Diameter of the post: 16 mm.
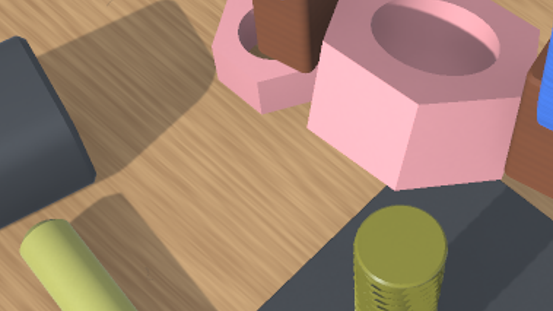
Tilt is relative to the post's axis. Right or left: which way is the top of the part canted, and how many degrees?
Right, 8 degrees
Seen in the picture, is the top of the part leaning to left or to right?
right
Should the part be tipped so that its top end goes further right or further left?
left
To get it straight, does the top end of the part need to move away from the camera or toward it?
Toward
